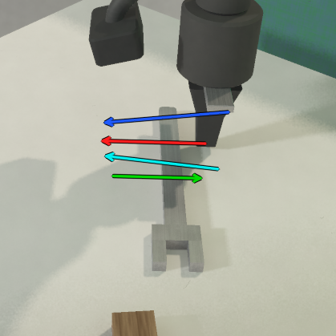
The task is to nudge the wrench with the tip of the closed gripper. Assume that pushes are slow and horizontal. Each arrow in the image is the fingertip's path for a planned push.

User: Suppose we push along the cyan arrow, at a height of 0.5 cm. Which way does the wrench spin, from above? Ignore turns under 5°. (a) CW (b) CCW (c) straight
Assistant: b
